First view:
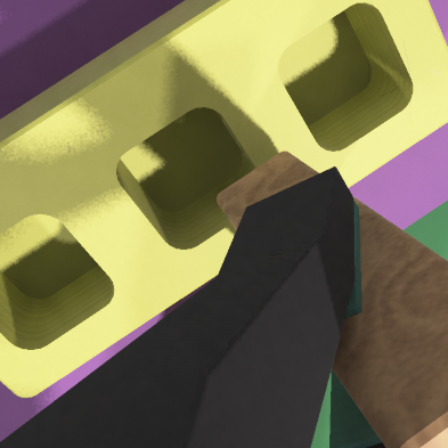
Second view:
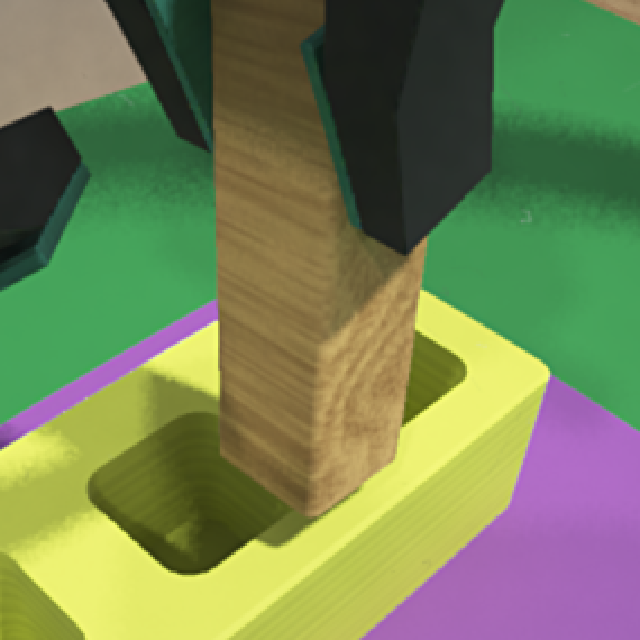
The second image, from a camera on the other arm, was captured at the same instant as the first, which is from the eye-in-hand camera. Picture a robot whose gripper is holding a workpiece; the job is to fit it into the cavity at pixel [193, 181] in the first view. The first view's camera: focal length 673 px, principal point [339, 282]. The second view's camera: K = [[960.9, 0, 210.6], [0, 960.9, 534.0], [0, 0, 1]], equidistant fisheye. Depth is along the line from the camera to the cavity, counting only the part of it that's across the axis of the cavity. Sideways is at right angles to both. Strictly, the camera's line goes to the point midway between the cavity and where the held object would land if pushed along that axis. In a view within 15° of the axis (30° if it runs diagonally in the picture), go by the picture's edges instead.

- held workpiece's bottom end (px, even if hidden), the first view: [272, 206]
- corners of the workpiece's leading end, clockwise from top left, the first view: [217, 197], [284, 152], [323, 215], [260, 258]
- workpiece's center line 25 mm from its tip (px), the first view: [308, 243]
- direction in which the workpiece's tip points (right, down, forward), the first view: [-0.33, -0.35, 0.88]
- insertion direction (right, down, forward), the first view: [-0.32, -0.41, 0.85]
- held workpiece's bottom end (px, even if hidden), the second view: [308, 457]
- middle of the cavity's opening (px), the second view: [194, 487]
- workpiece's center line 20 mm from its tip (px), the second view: [316, 332]
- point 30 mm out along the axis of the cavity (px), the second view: [186, 314]
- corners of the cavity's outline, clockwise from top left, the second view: [71, 485], [200, 402], [319, 490], [187, 589]
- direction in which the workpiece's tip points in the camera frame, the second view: [0.02, 0.68, 0.73]
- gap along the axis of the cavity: 7.1 mm
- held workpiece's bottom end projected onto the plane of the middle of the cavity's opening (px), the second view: [305, 492]
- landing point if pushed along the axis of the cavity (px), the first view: [264, 196]

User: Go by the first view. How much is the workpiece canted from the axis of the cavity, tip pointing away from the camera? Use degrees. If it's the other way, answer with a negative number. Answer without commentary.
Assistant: 3.2

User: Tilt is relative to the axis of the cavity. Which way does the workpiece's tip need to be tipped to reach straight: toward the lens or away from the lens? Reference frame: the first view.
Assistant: Toward the lens, by 3.2°.

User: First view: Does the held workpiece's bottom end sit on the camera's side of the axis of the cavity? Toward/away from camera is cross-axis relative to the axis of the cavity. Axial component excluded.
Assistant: no

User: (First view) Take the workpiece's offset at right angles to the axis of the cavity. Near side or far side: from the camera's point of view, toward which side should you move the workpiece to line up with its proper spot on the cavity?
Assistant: Near side

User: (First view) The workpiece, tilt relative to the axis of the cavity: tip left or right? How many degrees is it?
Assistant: 2.4° left

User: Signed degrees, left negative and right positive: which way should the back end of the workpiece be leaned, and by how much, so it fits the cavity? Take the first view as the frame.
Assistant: -2.4°

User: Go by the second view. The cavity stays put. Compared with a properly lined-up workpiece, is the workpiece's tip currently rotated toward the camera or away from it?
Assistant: The tip is rotated 4.0° toward the camera.

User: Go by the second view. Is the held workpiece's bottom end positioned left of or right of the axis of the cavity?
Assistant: right

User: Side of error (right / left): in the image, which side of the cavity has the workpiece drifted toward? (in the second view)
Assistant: Right
